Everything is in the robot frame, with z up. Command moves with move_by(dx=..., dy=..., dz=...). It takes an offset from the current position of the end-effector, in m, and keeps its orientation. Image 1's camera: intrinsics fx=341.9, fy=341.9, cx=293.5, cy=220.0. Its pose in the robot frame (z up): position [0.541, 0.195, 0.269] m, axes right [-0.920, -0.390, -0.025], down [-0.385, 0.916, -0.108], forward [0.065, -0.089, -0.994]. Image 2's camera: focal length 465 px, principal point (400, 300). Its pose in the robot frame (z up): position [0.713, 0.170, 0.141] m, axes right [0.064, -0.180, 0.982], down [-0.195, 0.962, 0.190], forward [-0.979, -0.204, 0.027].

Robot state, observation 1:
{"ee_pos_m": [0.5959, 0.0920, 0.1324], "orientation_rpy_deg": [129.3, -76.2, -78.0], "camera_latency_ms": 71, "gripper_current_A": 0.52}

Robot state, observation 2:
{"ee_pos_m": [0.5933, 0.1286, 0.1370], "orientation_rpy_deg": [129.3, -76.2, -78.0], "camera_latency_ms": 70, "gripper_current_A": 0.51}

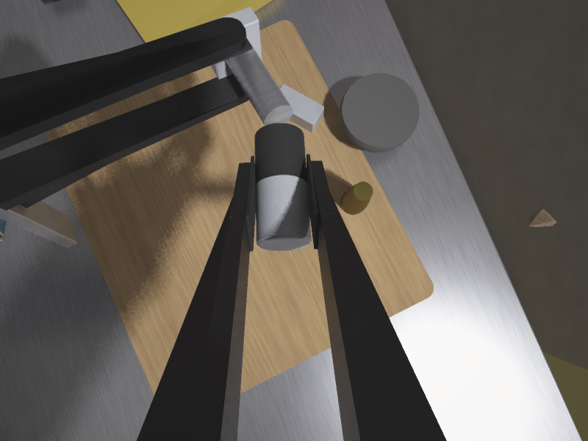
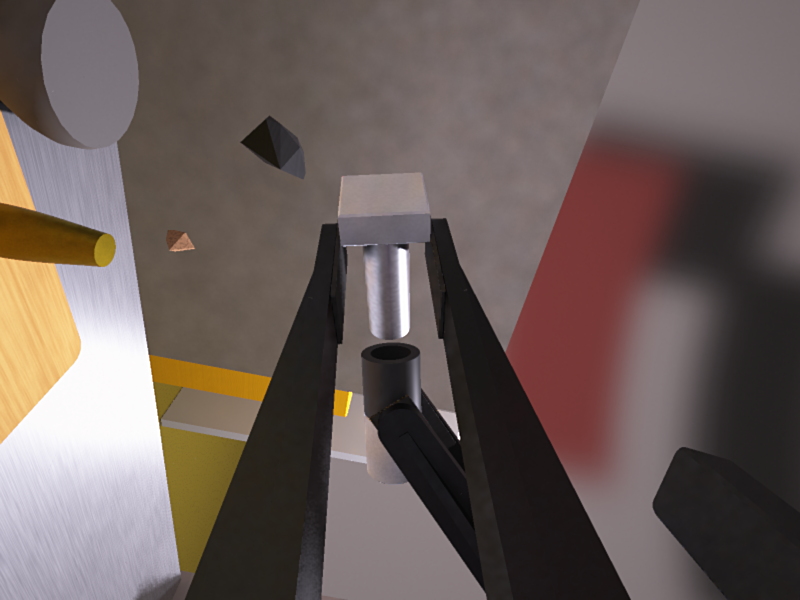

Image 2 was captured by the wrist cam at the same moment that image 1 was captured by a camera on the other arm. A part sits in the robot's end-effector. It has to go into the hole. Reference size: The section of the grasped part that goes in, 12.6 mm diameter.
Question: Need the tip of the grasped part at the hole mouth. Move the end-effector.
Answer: move_by(dx=-0.0038, dy=0.0077, dz=0.0019)

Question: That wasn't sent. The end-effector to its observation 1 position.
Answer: move_by(dx=0.0026, dy=-0.0366, dz=-0.0046)
